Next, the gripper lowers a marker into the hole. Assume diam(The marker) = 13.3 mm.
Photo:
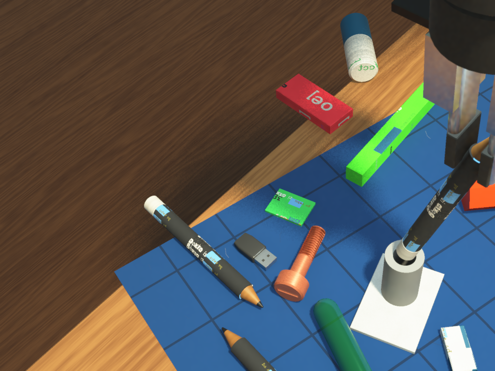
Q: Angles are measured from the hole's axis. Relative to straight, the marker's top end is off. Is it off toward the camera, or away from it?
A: toward
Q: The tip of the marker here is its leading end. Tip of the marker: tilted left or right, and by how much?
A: Left by 16°
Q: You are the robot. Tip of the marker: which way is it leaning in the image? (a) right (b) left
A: b
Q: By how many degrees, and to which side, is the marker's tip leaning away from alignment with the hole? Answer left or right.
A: 16 degrees, left
